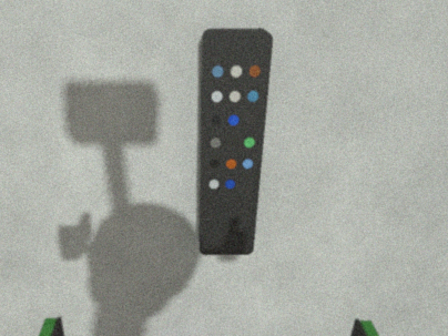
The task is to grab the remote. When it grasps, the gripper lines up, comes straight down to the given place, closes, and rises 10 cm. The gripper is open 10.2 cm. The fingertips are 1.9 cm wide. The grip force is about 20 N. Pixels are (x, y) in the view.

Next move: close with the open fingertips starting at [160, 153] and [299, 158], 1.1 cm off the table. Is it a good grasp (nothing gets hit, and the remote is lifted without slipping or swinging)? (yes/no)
yes
